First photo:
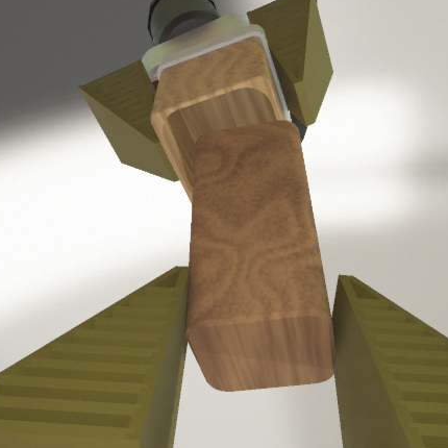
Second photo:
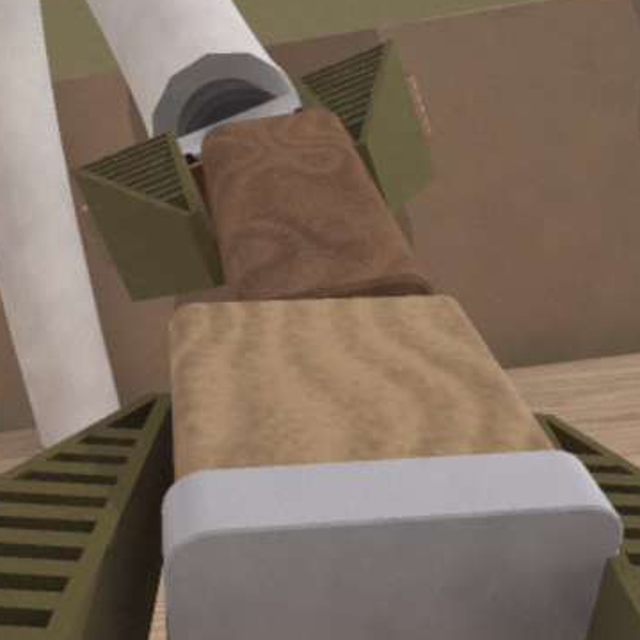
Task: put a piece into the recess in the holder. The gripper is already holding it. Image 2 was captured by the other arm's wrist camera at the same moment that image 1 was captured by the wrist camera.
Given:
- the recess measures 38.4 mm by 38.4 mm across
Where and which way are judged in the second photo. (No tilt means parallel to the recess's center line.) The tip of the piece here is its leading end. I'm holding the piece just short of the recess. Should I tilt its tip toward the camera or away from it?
Toward the camera.
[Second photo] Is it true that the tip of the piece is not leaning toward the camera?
Yes
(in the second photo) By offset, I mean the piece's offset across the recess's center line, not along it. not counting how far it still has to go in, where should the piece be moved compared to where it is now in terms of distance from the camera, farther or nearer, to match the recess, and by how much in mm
nearer, 3 mm
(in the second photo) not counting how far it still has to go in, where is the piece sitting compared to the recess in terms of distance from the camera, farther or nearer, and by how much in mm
farther, 3 mm
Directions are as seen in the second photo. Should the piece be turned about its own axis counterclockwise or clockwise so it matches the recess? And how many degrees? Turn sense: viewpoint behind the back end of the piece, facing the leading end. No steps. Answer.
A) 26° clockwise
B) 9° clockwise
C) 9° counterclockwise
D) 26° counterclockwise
C
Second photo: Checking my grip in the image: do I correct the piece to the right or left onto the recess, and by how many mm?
Left, 8 mm
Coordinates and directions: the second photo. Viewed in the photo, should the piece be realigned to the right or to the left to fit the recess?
Left
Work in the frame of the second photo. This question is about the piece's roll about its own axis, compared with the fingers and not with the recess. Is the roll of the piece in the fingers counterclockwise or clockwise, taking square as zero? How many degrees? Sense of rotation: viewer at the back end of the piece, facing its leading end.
12° counterclockwise
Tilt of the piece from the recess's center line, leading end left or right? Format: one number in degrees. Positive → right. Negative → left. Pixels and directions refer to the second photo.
0
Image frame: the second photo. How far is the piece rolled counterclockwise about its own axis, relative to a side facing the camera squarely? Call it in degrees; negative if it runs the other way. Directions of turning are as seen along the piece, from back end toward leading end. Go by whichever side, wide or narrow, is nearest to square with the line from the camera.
+12
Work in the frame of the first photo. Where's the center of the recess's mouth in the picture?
[227, 148]
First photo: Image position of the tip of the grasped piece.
[252, 165]
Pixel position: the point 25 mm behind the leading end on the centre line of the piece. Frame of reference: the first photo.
[255, 221]
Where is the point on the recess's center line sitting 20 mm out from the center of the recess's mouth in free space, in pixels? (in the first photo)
[227, 179]
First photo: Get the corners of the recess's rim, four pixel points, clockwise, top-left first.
[153, 118], [263, 79], [295, 176], [196, 206]
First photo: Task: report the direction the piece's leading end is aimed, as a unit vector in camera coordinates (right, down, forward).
[0.00, -0.72, 0.69]
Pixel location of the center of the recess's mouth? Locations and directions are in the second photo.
[311, 421]
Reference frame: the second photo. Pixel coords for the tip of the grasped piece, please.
[344, 364]
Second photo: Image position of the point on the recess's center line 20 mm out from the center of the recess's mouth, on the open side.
[292, 354]
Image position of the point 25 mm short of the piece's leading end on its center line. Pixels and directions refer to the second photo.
[314, 282]
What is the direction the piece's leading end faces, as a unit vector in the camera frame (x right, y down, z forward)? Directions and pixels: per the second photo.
[0.18, 0.58, -0.79]
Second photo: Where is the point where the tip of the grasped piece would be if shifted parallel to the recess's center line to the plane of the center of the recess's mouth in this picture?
[365, 422]
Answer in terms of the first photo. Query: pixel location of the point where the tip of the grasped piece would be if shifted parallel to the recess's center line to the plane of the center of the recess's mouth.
[249, 139]
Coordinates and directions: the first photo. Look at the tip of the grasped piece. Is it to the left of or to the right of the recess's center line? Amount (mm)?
8 mm right
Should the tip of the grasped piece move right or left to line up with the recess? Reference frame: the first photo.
left
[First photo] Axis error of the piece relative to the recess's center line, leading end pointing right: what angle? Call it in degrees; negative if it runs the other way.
+1
